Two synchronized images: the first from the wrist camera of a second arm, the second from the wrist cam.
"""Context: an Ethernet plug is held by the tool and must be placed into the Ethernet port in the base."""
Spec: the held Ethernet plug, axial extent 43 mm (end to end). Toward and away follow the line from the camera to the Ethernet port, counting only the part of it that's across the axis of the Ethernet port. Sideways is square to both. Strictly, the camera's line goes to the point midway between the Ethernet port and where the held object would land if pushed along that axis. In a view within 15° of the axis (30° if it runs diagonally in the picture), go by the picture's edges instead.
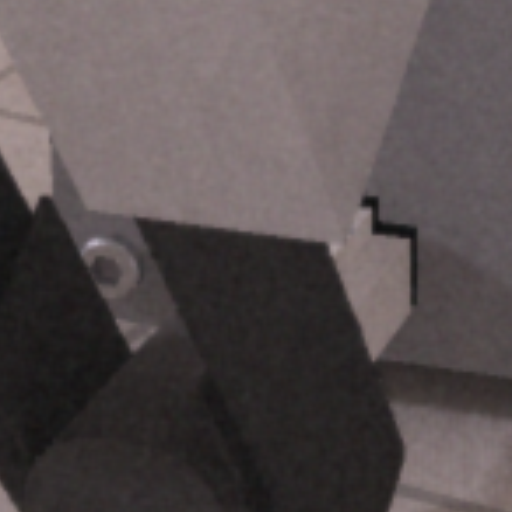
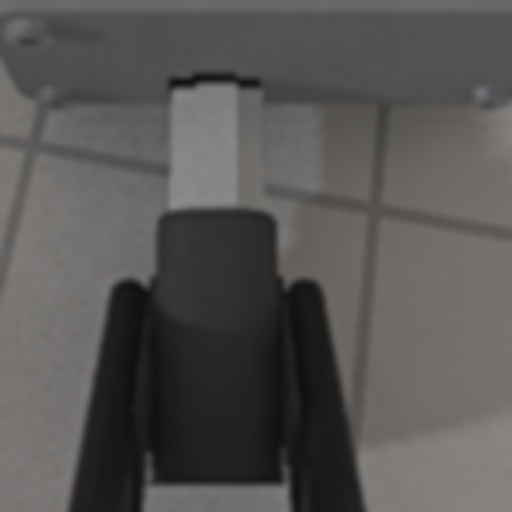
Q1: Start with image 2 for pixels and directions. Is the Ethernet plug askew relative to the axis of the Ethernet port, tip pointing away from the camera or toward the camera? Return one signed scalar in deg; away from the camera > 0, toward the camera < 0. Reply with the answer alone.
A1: 0
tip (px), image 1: [345, 265]
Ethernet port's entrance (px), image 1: [347, 257]
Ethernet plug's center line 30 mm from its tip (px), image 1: [200, 441]
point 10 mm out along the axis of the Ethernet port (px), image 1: [303, 309]
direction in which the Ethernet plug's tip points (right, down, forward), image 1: [0.24, -0.31, 0.92]
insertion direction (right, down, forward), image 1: [0.24, -0.31, 0.92]
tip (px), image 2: [216, 95]
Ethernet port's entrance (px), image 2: [214, 85]
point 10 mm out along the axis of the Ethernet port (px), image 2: [214, 164]
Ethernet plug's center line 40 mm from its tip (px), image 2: [216, 455]
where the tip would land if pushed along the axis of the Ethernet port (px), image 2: [216, 85]
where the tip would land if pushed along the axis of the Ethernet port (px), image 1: [351, 258]

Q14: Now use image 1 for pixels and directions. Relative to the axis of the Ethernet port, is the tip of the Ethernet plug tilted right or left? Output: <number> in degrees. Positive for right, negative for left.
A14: 0
